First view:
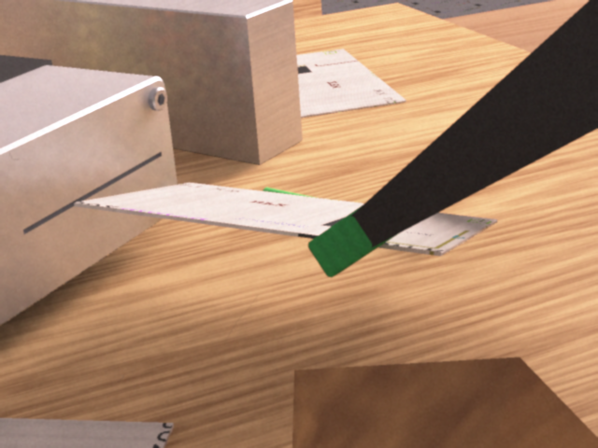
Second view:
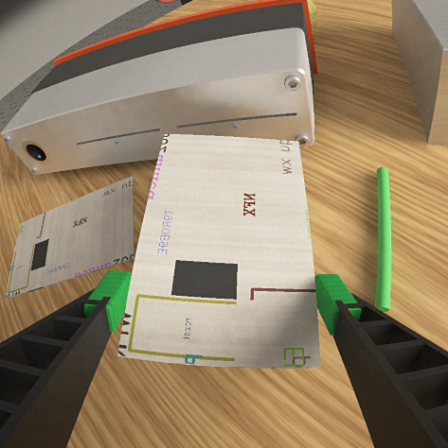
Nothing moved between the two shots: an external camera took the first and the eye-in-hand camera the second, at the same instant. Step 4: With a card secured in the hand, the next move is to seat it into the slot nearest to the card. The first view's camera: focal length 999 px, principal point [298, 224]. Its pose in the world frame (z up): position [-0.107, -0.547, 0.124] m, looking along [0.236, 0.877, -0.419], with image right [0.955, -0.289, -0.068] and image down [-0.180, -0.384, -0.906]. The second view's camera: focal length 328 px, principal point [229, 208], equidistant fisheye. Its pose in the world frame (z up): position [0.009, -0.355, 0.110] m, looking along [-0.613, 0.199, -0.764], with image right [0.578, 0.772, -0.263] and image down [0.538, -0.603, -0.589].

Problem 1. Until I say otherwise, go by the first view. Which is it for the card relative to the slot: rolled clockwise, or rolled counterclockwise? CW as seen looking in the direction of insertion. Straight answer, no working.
clockwise

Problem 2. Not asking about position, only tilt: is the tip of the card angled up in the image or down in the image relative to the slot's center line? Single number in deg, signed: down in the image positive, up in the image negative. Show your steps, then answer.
Tip at [136, 193]
50 mm back along its center line: [321, 216]
If it were straight, that would be at [310, 223]
The difference has a component of 8.8 px up in the image
At about 4.32 px/mm, that's 8.8 / 4.32 = 2.0 mm
Its tail end leans asin(2.0 / 50) = 2° that way, so its tip points down in the image
=> 2

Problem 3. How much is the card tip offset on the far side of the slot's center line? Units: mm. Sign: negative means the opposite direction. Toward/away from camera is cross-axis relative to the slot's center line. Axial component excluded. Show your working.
The first view: tip at [136, 193], slot at [98, 189]
The second view: tip at [231, 137], slot at [232, 120]
Let g be the gap along the axis, d the offset away from the first view's camera, and s the offset downward in the first view
s ≈ -0.8 mm
In the first view it looks 9.5 mm out along the axis: 0.77 g + 0.64 d = 9.5
In the second view it looks 1.1 mm across the axis (right is positive): 1.0 d - 0.05 s = 1.1
Solving: g = 11.5 mm, d = 1.1 mm
=> 1.1

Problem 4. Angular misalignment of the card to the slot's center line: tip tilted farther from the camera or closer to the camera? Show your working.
Tip at [136, 193]
50 mm back along its center line: [321, 216]
If it were straight, that would be at [310, 223]
The difference has a component of 10.9 px farther from the camera
At about 1.98 px/mm, that's 10.9 / 1.98 = 5.5 mm
Its tail end leans asin(5.5 / 50) = 6° that way, so its tip points closer to the camera
=> closer

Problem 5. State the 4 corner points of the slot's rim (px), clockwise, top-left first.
[26, 228], [159, 152], [159, 157], [27, 233]

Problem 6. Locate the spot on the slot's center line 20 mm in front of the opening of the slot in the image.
[160, 200]

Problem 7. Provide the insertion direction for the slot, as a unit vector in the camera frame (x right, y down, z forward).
[-0.87, -0.15, 0.47]

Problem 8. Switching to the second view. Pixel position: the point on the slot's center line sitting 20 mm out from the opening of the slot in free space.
[225, 152]

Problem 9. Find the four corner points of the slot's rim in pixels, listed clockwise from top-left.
[176, 125], [294, 113], [294, 115], [177, 128]

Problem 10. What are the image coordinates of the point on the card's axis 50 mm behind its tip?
[225, 247]

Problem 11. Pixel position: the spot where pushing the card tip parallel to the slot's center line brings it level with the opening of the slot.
[235, 119]

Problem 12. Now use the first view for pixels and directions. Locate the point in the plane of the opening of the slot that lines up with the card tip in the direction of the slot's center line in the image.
[101, 187]
